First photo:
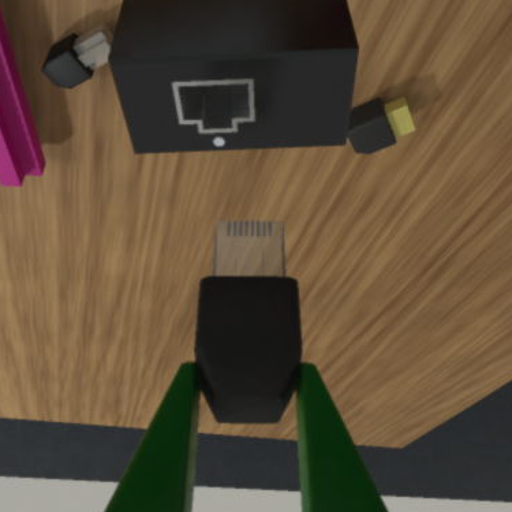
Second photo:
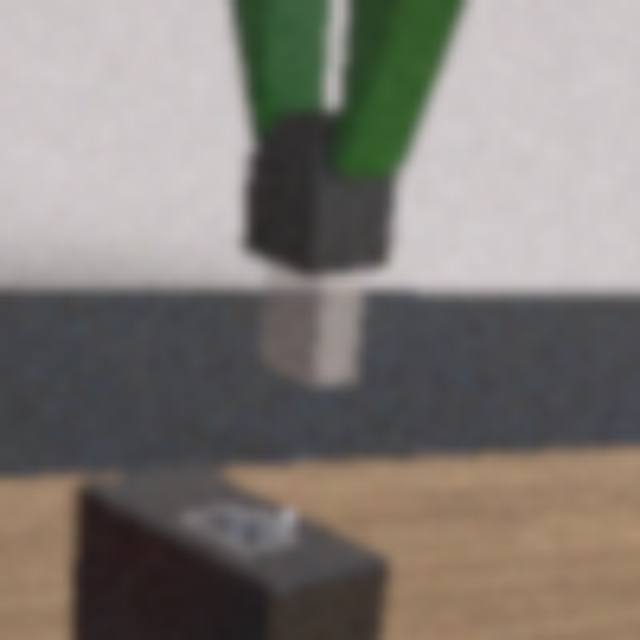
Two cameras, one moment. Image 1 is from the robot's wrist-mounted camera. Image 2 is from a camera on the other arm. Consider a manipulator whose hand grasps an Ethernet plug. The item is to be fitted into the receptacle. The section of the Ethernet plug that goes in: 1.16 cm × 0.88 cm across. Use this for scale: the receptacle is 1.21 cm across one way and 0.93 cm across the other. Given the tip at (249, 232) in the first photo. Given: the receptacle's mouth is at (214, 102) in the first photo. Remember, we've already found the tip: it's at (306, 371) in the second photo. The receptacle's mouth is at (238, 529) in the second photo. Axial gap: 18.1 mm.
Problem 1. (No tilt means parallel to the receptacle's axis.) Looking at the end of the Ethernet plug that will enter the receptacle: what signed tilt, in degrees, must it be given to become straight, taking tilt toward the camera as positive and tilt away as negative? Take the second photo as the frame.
3°
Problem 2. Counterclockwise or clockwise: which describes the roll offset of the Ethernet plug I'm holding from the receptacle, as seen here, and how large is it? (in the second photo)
Clockwise, 3°.
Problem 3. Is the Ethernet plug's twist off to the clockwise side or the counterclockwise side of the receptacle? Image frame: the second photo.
clockwise
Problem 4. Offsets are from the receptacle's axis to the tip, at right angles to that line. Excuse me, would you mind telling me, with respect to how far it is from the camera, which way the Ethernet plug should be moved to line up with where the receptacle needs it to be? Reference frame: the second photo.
Nearer the camera
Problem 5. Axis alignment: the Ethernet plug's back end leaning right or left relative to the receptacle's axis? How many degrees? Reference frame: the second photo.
Left, 1 degree
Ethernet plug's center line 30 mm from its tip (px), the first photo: (248, 389)
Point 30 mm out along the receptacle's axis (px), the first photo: (210, 232)
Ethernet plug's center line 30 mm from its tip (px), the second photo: (324, 142)
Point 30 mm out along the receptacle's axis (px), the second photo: (256, 301)
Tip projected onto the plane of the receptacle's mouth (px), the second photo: (294, 498)
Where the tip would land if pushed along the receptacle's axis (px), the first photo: (247, 162)
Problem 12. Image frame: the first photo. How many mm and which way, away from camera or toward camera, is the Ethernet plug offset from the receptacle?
14 mm away from the camera.
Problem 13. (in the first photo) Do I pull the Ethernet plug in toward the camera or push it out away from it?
Pull it in toward the camera, 14 mm.
